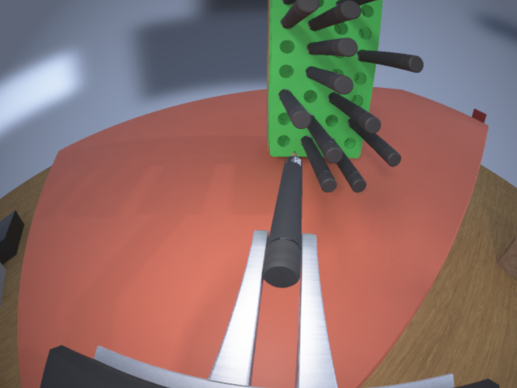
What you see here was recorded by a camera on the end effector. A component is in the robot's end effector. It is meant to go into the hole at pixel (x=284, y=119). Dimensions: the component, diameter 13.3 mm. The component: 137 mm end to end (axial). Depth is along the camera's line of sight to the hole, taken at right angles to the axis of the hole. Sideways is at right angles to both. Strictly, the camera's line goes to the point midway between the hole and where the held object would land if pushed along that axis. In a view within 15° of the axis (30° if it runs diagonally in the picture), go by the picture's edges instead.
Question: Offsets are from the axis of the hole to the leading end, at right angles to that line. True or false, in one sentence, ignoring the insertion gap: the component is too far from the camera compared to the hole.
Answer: True, it is too far from the camera.

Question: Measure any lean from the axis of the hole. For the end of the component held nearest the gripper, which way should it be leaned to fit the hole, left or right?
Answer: right

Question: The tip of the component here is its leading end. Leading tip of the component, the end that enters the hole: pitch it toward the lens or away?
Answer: Toward the lens

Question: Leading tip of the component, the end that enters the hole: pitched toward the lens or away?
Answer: Away

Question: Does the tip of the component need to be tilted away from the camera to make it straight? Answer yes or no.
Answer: no
